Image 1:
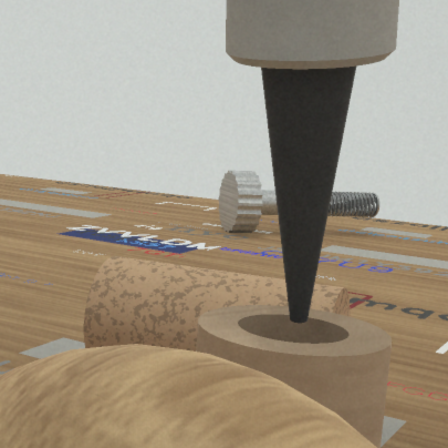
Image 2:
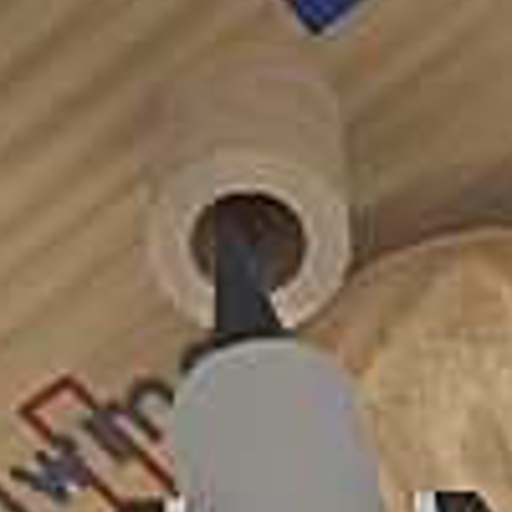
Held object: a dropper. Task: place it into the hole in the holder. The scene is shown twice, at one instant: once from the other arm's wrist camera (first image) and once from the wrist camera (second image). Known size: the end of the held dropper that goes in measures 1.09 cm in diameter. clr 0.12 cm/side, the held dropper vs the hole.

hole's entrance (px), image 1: (292,328)
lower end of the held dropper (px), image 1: (298,319)
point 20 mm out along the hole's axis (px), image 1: (306,167)
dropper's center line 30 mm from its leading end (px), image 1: (307,83)
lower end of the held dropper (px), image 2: (226,227)
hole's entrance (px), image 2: (248,244)
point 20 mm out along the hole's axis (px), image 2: (246,329)
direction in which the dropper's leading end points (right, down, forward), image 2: [-0.14, -0.64, 0.75]
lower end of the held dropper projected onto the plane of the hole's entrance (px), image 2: (226,226)
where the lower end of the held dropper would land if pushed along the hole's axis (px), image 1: (298,322)
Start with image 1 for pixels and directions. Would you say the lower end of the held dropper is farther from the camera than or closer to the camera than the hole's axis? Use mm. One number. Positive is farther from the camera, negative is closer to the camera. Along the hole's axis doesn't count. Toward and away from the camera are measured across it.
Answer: 3.3
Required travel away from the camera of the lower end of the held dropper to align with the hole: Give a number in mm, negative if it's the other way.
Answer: -3.3
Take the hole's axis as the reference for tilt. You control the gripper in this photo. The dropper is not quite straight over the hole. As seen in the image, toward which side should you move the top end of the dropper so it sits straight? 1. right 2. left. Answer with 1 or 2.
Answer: 1
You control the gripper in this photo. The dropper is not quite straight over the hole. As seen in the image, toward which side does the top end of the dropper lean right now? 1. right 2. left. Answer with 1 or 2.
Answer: 2
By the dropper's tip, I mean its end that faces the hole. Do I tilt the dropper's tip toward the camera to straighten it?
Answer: Yes.
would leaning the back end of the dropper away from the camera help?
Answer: yes
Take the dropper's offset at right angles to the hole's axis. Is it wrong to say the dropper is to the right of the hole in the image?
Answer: No
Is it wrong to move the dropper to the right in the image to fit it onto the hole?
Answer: Yes
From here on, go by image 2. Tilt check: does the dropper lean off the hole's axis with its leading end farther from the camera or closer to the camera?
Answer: closer
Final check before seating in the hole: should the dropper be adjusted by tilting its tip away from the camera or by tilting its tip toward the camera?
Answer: It should be adjusted by tilting its tip 7° away from the camera.
